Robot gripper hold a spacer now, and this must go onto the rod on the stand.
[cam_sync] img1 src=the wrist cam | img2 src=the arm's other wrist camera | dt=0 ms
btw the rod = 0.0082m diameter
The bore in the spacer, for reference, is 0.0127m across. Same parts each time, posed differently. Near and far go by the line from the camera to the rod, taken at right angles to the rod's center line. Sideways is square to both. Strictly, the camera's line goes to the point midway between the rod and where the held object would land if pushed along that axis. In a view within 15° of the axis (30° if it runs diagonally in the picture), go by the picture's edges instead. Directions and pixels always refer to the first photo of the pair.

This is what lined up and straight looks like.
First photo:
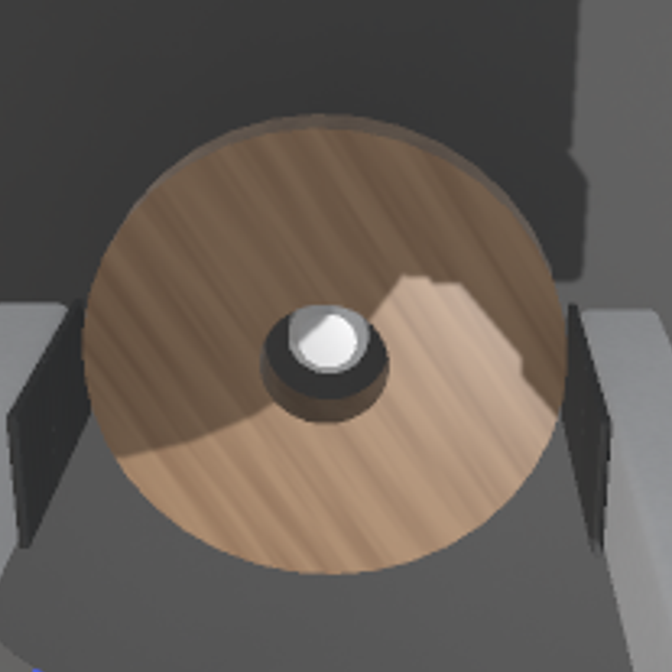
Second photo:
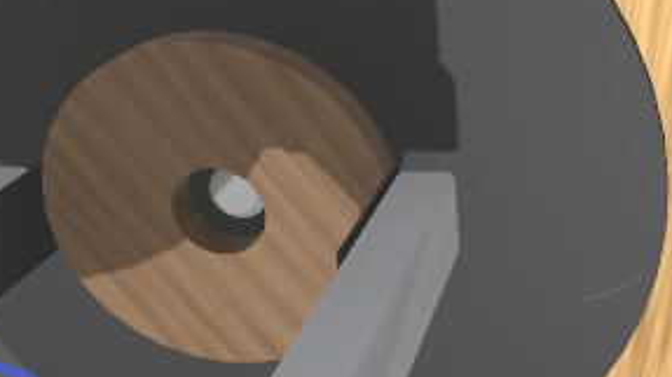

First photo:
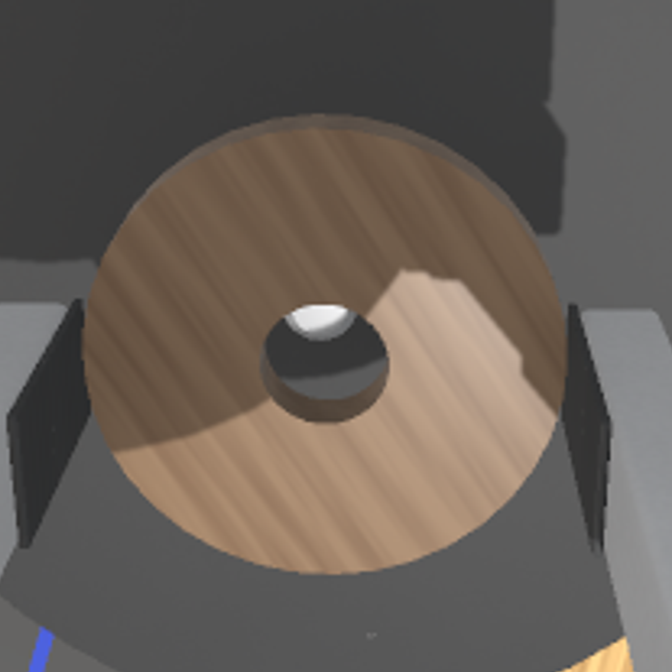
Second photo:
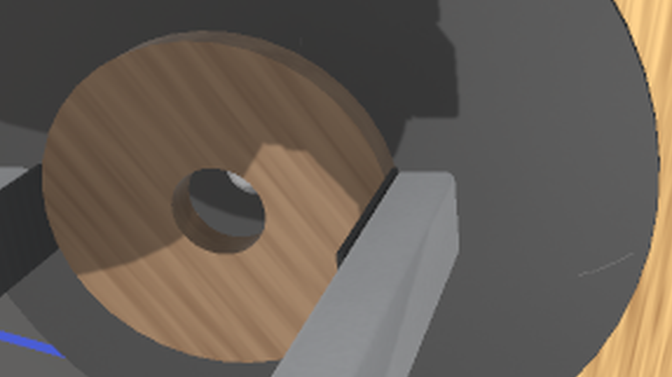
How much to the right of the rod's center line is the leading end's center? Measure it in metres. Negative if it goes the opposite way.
0.0013

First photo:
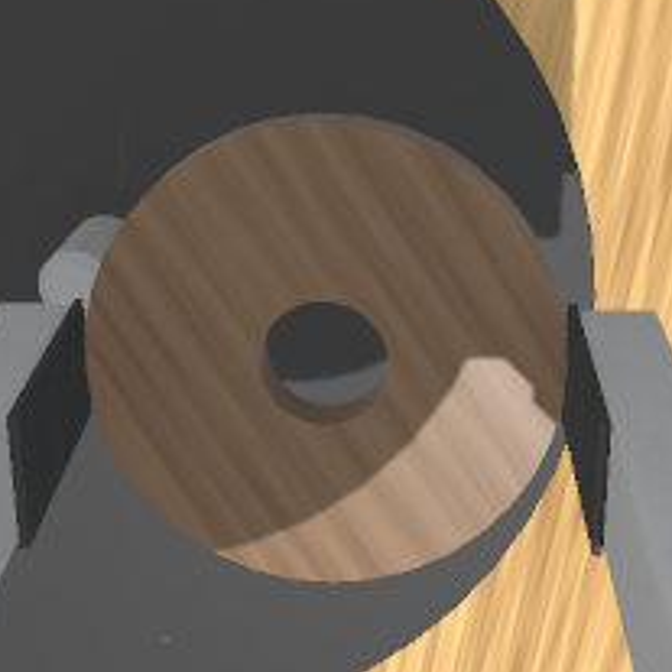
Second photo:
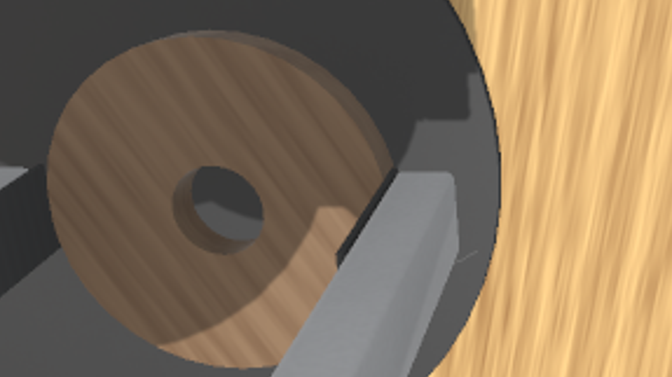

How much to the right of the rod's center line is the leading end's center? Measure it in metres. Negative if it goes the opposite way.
0.0271

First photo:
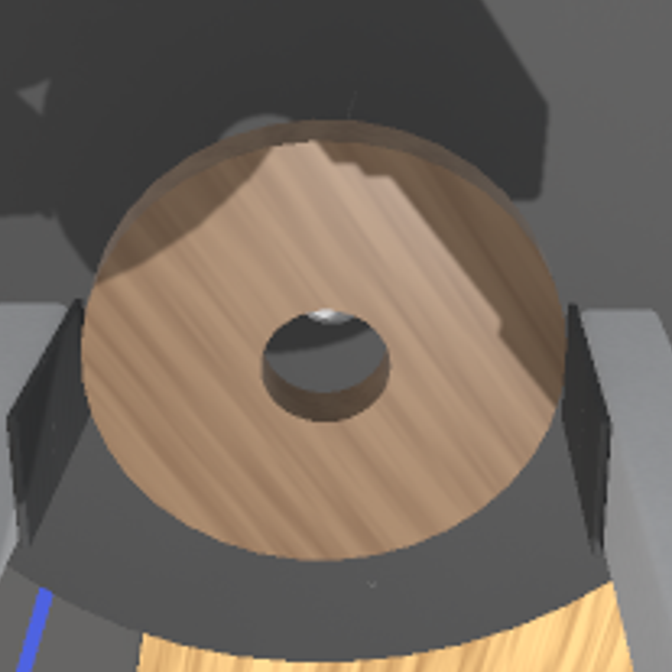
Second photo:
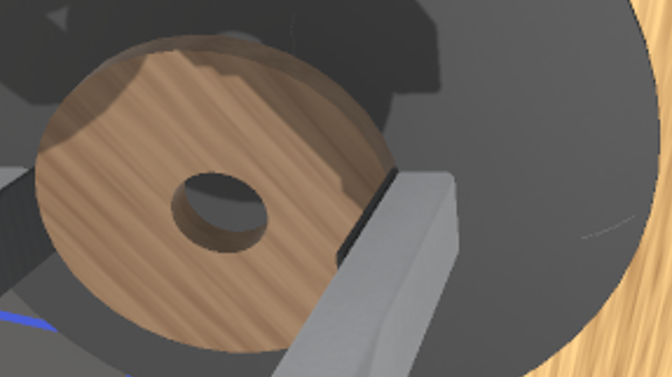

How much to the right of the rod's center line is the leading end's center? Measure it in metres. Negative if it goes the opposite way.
-0.0009

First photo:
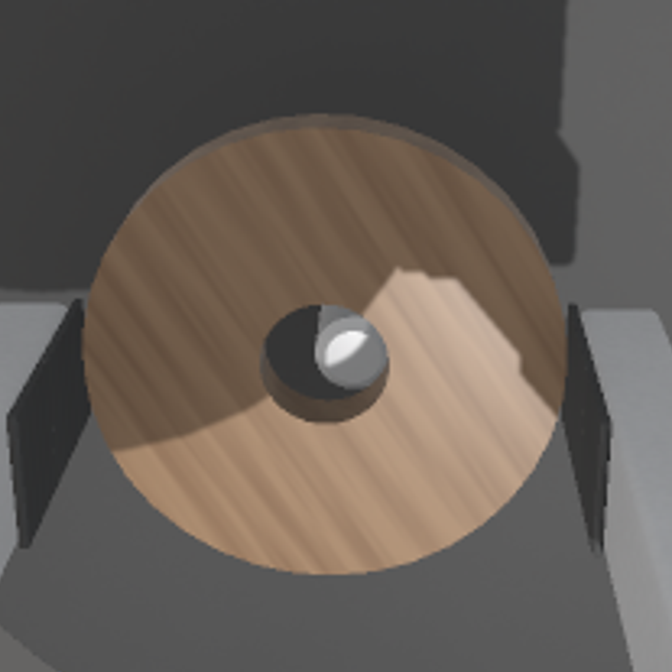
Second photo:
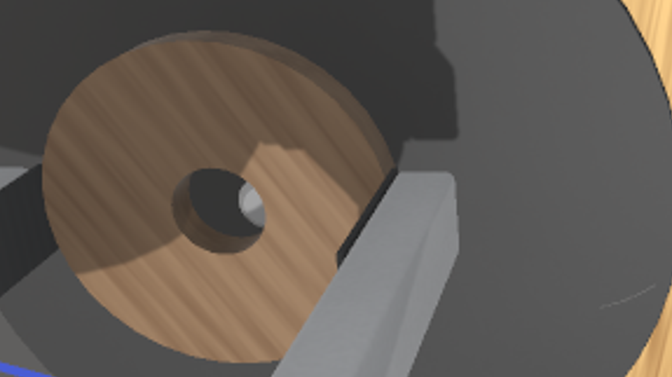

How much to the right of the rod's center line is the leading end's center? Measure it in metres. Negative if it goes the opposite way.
-0.0028
